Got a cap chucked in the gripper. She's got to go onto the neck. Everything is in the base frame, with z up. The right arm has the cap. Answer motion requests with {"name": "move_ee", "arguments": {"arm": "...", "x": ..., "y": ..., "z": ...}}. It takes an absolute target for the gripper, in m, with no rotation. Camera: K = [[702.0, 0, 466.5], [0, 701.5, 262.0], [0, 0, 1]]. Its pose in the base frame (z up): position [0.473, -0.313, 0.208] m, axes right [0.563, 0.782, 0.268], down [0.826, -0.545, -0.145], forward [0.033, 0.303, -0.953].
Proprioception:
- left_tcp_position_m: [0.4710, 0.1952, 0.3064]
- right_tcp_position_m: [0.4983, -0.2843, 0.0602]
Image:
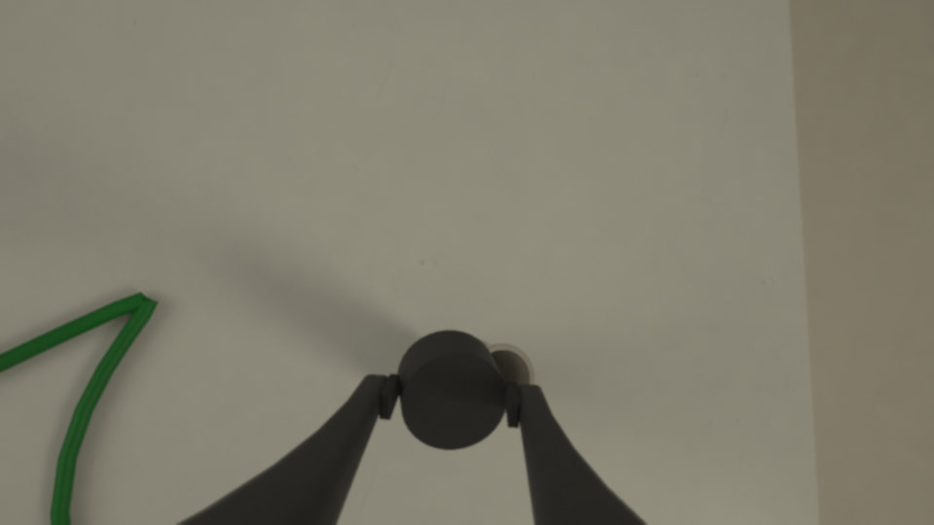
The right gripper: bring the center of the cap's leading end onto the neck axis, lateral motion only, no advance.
{"name": "move_ee", "arguments": {"arm": "right", "x": 0.5091, "y": -0.2707, "z": 0.0602}}

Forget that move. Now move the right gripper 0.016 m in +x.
{"name": "move_ee", "arguments": {"arm": "right", "x": 0.5143, "y": -0.2843, "z": 0.0602}}
